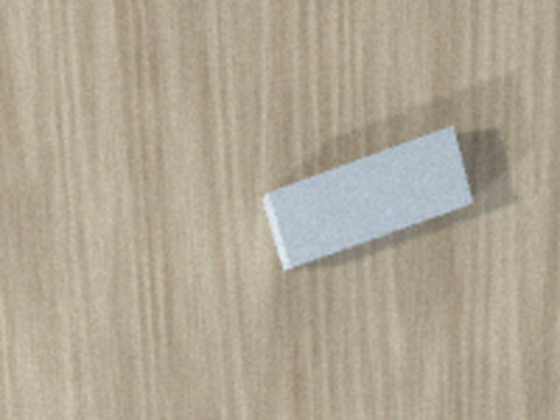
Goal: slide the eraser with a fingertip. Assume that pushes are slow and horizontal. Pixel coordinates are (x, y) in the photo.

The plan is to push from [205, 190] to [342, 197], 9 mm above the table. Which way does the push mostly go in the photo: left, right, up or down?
right

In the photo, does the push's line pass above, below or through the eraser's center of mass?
Through it

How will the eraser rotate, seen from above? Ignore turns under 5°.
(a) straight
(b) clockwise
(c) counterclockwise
a
